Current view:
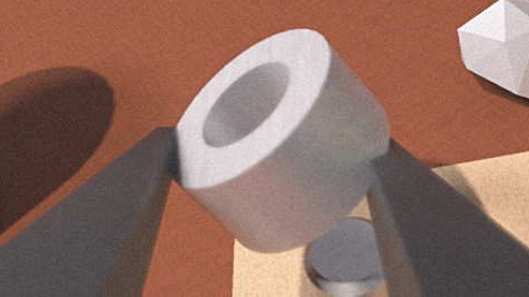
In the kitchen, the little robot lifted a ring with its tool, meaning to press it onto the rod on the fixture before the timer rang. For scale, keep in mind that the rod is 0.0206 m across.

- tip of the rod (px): (346, 249)
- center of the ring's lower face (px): (306, 167)
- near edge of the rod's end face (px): (357, 280)
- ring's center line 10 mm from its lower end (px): (276, 135)
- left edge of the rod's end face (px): (311, 260)
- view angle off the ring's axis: 56.4°

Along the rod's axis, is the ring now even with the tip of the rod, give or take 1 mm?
no
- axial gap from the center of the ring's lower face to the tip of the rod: 28.1 mm
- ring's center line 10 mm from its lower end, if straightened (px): (293, 132)
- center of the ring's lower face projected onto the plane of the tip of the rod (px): (336, 254)

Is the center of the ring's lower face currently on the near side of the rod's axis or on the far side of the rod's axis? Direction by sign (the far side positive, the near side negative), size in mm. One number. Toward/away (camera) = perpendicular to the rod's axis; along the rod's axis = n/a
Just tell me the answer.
-0.5

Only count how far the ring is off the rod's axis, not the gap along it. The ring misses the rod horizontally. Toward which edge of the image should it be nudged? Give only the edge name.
right

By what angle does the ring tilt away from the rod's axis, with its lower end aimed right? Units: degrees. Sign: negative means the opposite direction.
20.7

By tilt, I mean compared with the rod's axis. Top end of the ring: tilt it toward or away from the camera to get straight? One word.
toward

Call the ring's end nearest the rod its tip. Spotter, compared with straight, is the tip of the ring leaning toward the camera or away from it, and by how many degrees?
Toward the camera, 9.4°
